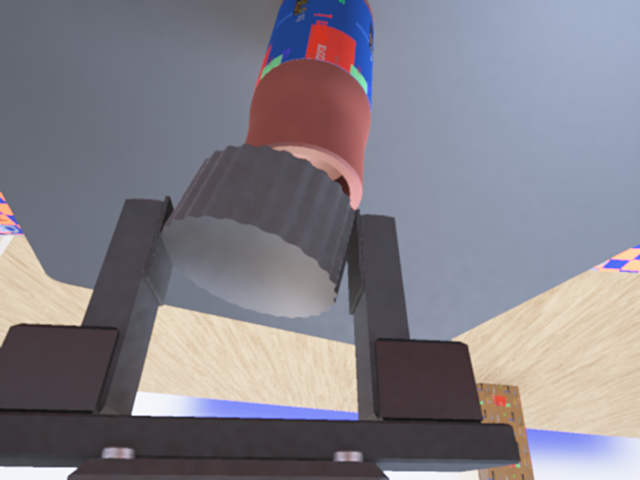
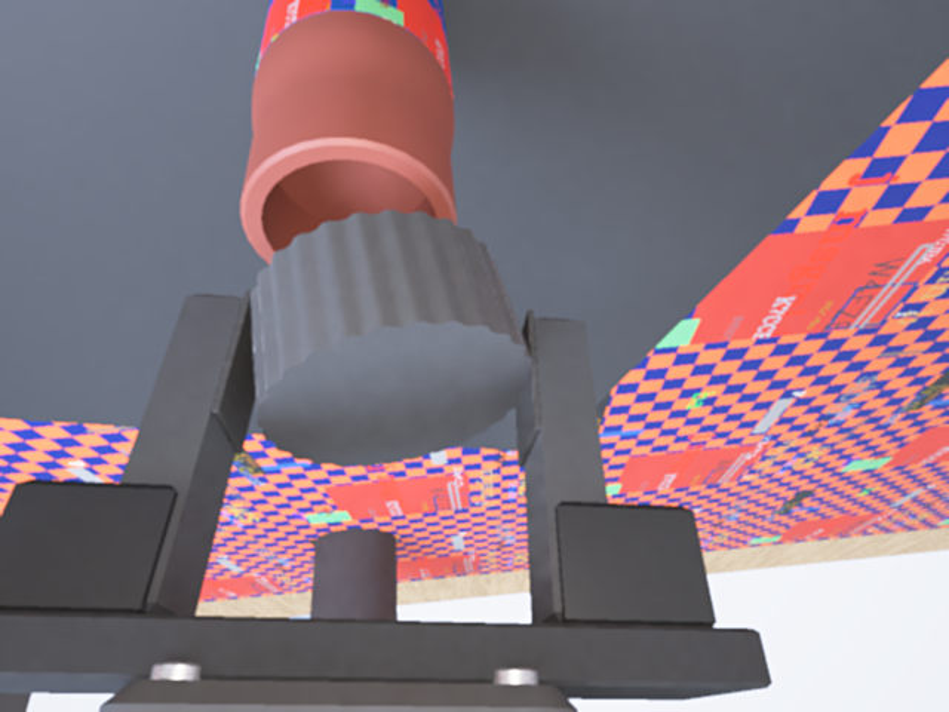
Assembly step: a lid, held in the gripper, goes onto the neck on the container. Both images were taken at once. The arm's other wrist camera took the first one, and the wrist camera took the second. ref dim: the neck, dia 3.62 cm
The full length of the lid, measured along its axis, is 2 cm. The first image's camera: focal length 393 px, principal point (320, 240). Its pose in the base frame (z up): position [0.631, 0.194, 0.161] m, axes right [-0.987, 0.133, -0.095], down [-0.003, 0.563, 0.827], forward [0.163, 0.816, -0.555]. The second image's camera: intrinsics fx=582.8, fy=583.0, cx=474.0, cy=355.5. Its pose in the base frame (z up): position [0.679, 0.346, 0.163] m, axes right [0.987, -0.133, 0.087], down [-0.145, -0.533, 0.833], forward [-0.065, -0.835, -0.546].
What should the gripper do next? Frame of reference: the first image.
Tilt the lid's tail end 9.5° right, pivoting on its leading end. Move the lid 5.0 mm right and 5.6 mm farther from the camera. Then push it straight on.
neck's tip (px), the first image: (298, 192)
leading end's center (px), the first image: (276, 207)
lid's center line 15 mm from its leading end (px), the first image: (256, 255)
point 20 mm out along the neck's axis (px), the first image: (288, 251)
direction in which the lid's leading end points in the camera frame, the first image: [0.26, -0.80, 0.55]
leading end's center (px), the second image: (380, 303)
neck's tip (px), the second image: (352, 231)
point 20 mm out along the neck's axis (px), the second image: (348, 324)
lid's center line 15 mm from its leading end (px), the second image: (396, 376)
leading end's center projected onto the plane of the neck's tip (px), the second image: (380, 255)
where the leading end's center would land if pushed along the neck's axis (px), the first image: (283, 175)
